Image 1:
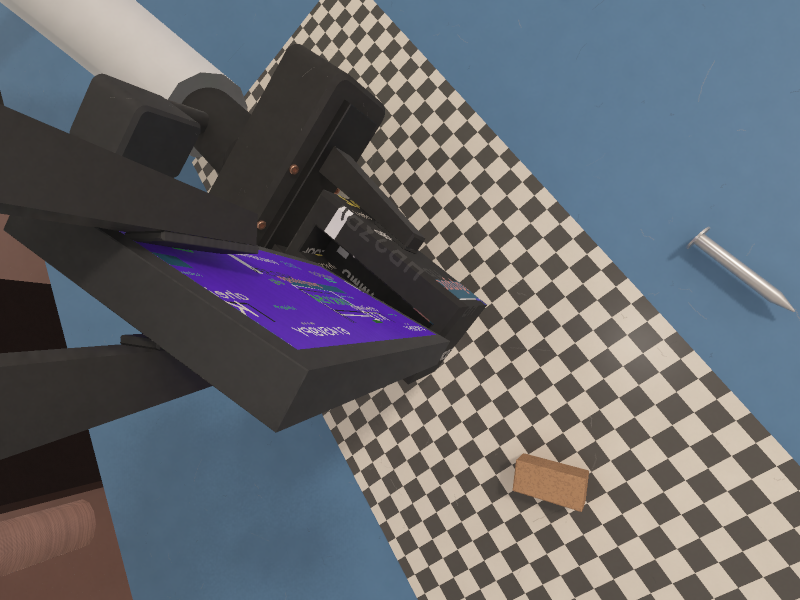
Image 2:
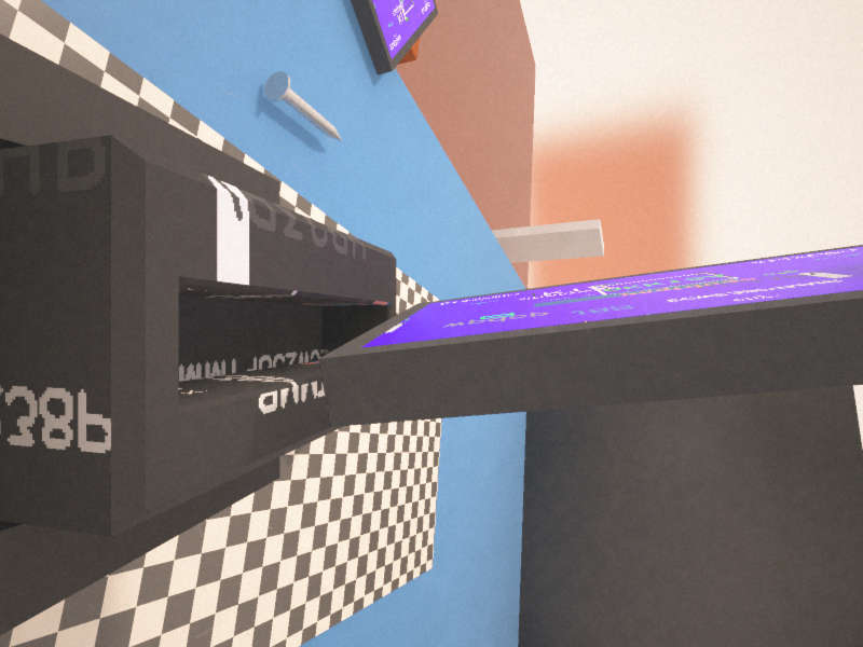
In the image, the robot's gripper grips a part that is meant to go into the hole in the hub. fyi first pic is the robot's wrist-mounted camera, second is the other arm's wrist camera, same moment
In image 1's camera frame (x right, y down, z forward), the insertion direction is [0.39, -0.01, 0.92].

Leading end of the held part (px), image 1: (373, 311)
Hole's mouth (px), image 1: (360, 285)
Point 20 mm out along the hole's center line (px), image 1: (336, 284)
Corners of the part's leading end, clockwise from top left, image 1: (316, 262), (450, 341), (437, 364), (304, 284)
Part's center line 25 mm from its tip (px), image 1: (349, 309)
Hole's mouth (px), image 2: (325, 336)
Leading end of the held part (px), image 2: (386, 346)
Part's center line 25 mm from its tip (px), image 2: (503, 333)
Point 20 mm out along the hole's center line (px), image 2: (426, 337)
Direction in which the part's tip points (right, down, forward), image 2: [-0.97, 0.12, 0.21]
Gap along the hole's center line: 7 mm
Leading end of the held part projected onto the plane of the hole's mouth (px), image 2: (356, 346)
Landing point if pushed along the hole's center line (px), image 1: (381, 310)
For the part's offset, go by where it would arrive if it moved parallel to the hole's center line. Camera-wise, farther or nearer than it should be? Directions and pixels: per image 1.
Nearer
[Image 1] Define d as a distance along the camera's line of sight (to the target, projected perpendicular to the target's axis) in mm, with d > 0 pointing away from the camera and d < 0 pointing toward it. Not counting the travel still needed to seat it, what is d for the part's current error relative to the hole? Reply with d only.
-10
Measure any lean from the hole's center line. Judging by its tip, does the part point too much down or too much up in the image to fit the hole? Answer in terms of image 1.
down
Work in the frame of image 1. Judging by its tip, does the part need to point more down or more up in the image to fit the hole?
up
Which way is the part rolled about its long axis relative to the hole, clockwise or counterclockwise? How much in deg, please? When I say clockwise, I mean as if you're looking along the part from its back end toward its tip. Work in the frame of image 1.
9.6 deg counterclockwise
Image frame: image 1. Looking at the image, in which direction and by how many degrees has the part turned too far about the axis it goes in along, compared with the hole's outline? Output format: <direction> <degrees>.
counterclockwise 9.6
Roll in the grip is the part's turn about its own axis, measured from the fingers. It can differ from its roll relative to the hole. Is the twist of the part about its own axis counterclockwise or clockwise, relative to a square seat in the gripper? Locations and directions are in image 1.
Clockwise
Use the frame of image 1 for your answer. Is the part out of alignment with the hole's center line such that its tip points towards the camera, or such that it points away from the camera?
Away
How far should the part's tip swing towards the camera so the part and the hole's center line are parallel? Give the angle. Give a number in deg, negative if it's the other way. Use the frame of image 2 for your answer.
-2.7
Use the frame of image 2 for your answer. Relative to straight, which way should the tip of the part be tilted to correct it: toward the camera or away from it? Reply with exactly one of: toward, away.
away
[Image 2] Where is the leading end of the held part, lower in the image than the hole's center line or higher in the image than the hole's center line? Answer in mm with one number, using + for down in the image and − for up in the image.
2
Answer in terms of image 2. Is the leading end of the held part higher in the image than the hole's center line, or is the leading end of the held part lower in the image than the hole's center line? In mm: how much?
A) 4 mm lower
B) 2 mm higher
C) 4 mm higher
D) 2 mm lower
D
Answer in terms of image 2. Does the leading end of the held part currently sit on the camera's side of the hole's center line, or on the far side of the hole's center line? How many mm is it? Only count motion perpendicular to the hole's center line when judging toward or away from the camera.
15 mm to the far side
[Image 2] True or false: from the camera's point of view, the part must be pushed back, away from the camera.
False
